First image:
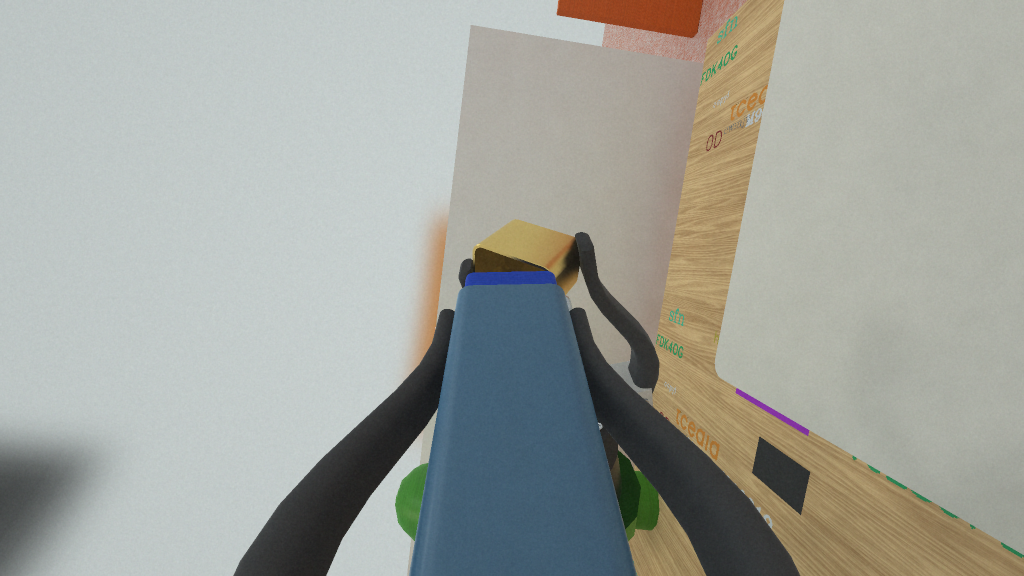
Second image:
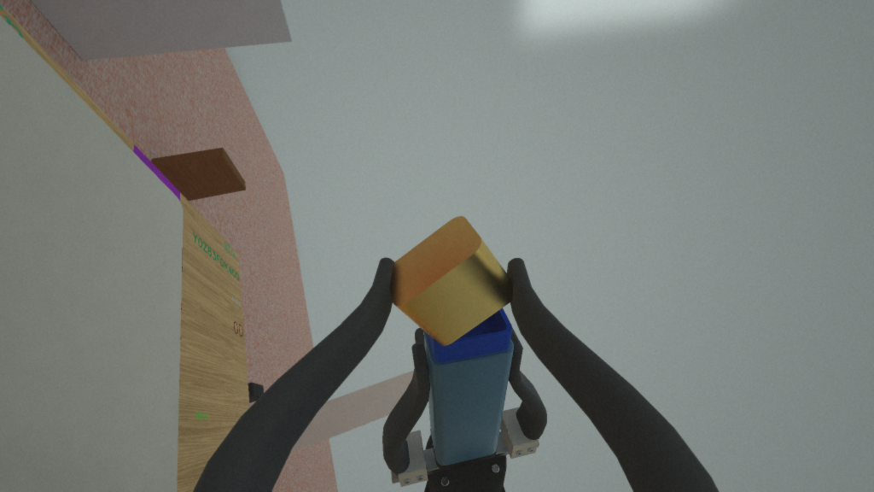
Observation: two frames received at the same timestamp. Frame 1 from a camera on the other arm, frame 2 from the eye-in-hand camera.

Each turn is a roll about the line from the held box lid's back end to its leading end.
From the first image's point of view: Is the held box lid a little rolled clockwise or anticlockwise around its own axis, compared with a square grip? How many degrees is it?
20 degrees clockwise
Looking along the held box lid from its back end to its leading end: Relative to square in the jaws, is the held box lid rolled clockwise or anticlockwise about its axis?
Anticlockwise
